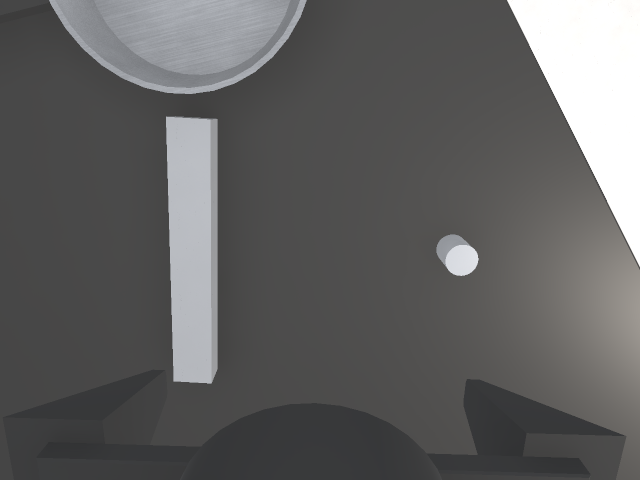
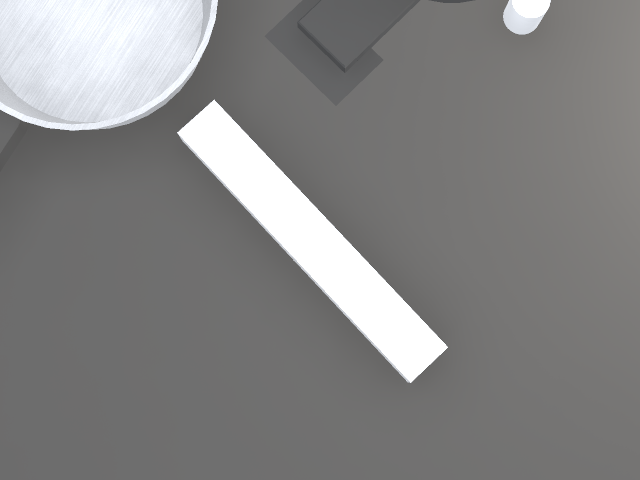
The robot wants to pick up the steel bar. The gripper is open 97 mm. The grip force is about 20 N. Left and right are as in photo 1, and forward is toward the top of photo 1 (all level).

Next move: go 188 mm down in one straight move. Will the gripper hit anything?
No.
